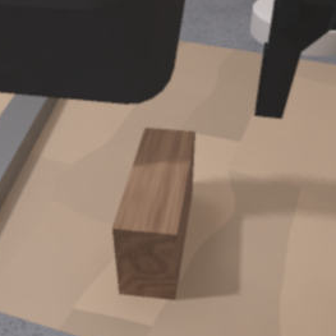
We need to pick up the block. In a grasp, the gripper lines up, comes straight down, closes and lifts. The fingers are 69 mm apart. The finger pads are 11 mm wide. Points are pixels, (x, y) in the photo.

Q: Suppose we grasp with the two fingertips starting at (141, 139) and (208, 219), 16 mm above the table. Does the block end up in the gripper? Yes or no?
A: No
